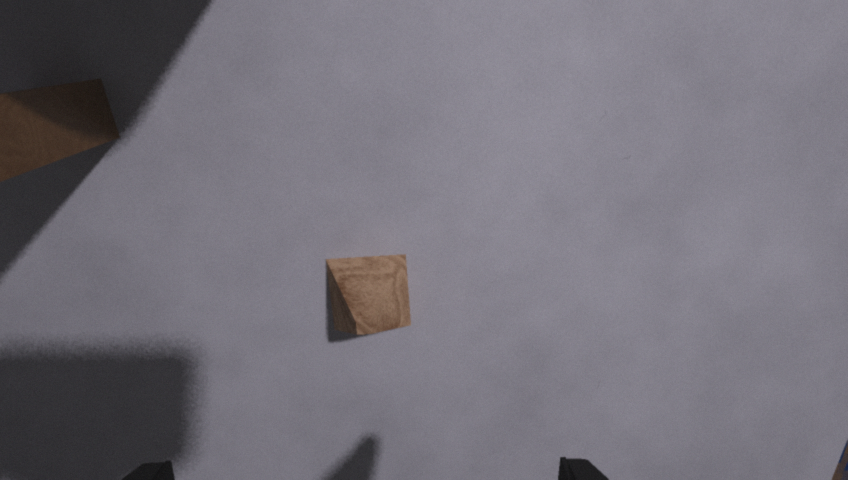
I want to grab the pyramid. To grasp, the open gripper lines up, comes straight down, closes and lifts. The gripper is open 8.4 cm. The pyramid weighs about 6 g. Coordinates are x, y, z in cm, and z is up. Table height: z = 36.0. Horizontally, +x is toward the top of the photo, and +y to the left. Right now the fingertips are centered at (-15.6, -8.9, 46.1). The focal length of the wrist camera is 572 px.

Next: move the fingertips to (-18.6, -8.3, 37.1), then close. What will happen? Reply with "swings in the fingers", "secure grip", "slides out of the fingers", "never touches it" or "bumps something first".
never touches it

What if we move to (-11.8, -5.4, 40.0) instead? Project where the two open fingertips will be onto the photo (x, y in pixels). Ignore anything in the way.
(113, 221) and (400, 221)
